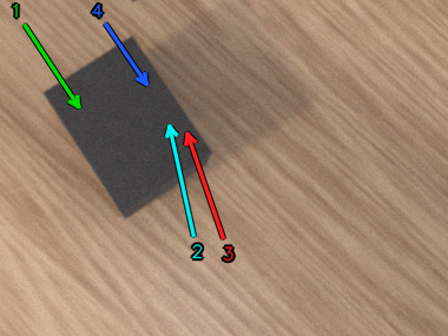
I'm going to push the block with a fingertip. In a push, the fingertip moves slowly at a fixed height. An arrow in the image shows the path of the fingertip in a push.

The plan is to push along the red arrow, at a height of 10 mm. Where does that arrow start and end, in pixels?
From [223, 237] to [187, 134]

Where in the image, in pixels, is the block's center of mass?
[128, 131]

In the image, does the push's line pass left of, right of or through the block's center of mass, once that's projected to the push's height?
Right of it

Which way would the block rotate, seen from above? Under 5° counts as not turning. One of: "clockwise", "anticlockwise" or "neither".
anticlockwise
